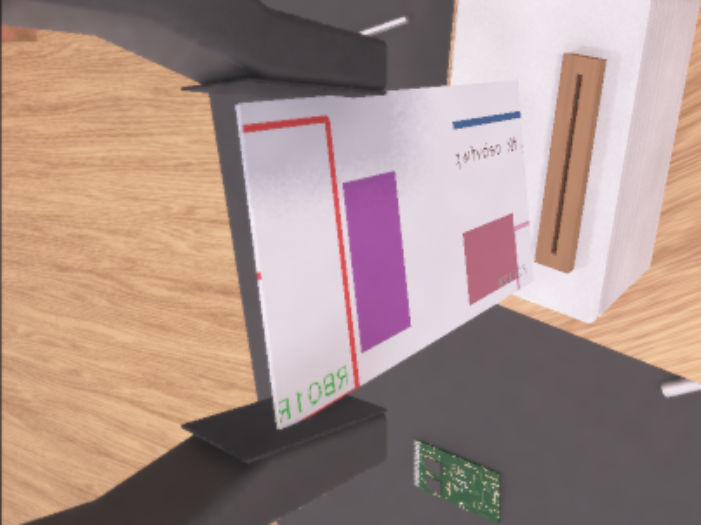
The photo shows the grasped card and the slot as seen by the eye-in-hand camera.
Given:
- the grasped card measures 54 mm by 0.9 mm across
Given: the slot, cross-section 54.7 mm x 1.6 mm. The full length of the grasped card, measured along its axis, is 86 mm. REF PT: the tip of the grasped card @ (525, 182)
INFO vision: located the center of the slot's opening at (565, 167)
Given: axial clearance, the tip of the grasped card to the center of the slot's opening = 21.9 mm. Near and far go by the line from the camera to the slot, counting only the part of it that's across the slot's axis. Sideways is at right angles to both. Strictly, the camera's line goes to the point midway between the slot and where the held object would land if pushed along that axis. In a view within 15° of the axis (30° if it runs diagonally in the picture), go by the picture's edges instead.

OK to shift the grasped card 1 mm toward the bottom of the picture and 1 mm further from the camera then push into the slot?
No. That move goes the wrong way. Tilt the grasped card's back end 3 degrees toward the bottom of the picture, pivoting on its leading end. Twist it 15 degrees clockwise, as seen from its back end. Shift the grasped card 1 mm toward the bottom of the picture and 1 mm nearer to the camera. Then push it straight in.
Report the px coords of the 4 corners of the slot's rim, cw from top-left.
(576, 76), (581, 77), (555, 251), (551, 249)
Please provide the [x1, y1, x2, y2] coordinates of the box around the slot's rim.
[551, 76, 581, 251]
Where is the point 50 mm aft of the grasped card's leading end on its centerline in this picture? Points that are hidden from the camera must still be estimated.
(403, 223)
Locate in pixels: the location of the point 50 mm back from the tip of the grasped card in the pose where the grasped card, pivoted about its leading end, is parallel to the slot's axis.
(406, 233)
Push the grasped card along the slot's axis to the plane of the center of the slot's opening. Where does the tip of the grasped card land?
(560, 166)
